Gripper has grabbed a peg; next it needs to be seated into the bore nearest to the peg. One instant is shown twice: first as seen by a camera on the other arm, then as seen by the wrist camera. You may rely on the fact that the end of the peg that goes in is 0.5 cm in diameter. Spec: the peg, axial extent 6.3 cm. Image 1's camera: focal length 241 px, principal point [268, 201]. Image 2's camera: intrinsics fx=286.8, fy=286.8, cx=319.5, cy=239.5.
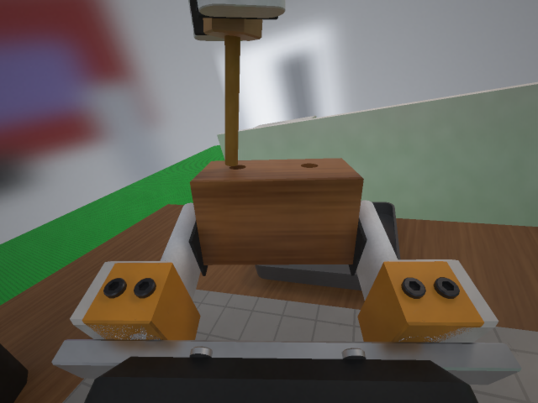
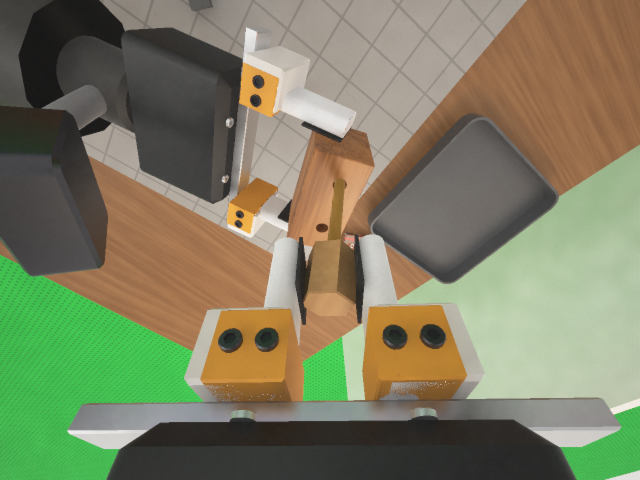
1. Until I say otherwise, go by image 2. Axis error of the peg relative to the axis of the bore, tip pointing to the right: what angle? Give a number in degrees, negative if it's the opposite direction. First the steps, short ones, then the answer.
Tip at [339, 182]
50 mm back along its center line: [330, 271]
If it were straight, that would be at [346, 263]
The difference has a component of 16.0 px to the left
At about 2.9 px/mm, that's 16.0 / 2.9 = 5.5 mm
Its rear end leans asin(5.5 / 50) = 6° that way, so its tip points to the right
So: 6
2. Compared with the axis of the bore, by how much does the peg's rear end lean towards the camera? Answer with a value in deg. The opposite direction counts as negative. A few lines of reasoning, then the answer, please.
If it were straight, the peg would be seen about 33° from end-on
It's seen about 38° from end-on
Its rear end leans 38 - 33 = 5° further from the camera, so its tip points nearer to the camera
So: -5
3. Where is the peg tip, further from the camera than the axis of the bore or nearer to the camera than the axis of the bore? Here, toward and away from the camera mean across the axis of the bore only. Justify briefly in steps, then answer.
Image 2: tip at [339, 182], bore at [339, 185]
Image 1: tip at [231, 164], bore at [237, 167]
Let g be the gap along the axis, d the offset away from image 2's camera, and s the offset to the right in image 2
s ≈ 0.1 mm
In image 2 it looks -1.2 mm out along the axis: 0.55 g + 0.83 d = -1.2
In image 1 it looks 1.3 mm out along the axis: 0.97 g + 0.06 d + 0.25 s = 1.3
Solving: g = 1.5 mm, d = -2.4 mm
So: Nearer
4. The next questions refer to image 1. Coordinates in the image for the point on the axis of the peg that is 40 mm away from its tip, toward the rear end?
[232, 44]
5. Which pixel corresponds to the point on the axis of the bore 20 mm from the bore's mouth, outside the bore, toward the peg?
[233, 114]
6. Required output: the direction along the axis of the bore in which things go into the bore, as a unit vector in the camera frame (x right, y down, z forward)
[0.03, 0.92, 0.40]
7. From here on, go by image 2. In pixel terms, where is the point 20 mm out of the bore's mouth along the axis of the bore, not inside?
[341, 211]
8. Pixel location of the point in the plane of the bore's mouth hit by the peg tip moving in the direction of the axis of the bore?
[339, 180]
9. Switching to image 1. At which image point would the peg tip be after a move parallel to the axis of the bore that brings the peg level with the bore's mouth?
[231, 167]
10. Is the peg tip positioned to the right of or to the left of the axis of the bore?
Left
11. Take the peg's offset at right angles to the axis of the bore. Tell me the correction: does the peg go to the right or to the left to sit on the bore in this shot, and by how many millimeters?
To the right, 2.3 millimeters
